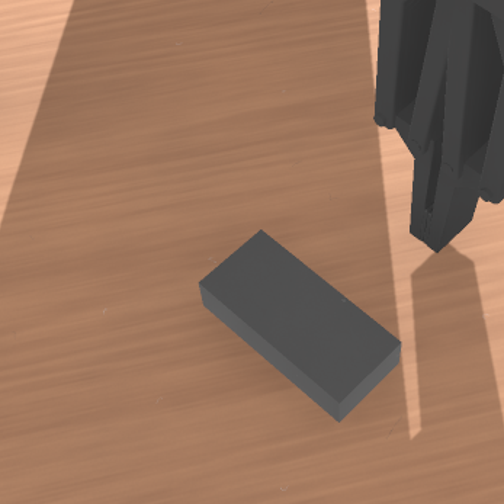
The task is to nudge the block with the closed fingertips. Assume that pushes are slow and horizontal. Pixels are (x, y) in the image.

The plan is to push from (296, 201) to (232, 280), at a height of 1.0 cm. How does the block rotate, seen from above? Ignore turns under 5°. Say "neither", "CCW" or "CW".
CCW
